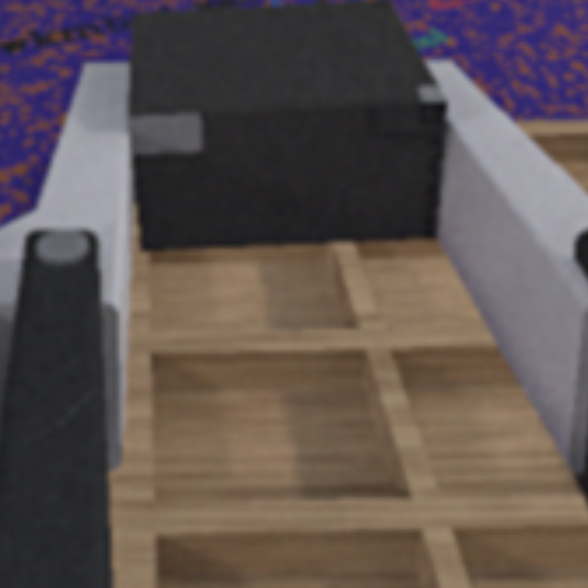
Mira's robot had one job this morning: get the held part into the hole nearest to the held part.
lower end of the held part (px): [274, 182]
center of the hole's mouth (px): [269, 418]
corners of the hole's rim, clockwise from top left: [150, 352], [366, 348], [412, 498], [154, 503]
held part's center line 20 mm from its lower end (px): [272, 64]
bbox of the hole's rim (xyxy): [150, 348, 412, 503]
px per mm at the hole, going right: 6.1
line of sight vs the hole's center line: 37°
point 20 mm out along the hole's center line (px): [274, 329]
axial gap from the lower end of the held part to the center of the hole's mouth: 50.4 mm
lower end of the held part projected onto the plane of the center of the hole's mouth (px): [262, 428]
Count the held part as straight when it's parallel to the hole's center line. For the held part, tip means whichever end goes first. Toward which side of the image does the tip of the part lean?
Right
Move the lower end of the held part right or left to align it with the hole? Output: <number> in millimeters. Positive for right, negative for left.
1.2
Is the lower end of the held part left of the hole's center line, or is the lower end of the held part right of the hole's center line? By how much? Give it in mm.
left, 1.2 mm
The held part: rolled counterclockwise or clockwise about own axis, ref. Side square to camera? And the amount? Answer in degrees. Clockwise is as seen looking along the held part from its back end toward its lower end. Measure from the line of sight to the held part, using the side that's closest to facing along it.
counterclockwise, 7°
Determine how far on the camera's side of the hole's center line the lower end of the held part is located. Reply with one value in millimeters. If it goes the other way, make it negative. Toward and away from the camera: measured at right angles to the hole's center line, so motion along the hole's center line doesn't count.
2.0
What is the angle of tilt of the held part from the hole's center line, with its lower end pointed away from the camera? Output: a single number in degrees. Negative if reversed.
1
